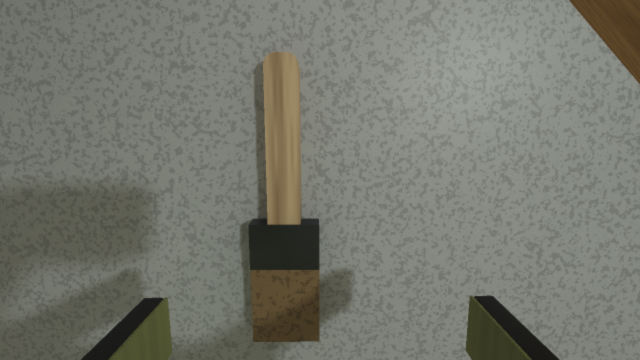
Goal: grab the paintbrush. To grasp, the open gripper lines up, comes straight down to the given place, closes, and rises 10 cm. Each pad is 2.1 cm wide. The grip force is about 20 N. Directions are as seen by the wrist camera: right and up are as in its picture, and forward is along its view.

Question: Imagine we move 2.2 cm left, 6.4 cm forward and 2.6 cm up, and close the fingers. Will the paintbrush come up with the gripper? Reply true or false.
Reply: true
